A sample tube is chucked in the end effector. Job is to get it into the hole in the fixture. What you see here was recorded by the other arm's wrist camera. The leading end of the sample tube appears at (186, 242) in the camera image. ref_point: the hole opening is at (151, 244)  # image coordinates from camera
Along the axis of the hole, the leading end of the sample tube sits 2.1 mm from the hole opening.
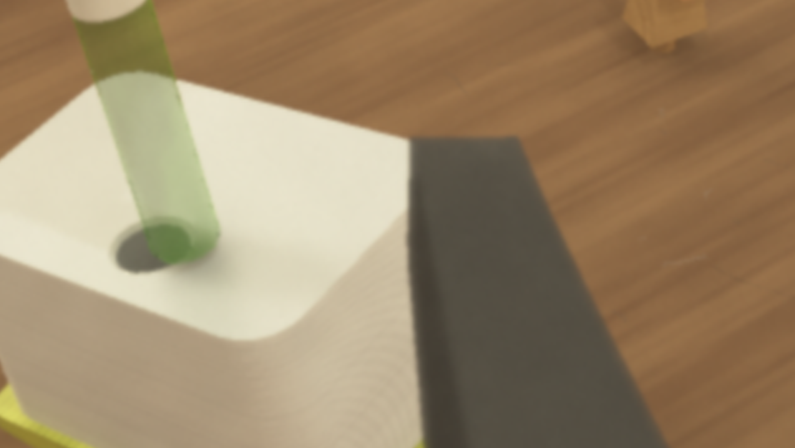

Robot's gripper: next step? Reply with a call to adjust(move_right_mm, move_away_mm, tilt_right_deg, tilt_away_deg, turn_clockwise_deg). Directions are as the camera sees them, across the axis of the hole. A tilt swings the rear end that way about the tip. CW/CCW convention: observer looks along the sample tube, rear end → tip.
adjust(-5.5, 5.5, 0, 0, 0)
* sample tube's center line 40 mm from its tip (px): (122, 40)
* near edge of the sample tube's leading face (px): (192, 261)
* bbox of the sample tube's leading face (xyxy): [154, 221, 218, 263]
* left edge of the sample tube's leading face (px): (155, 252)
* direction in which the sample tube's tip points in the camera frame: [0.22, 0.79, 0.57]
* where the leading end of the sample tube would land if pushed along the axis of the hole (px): (189, 252)
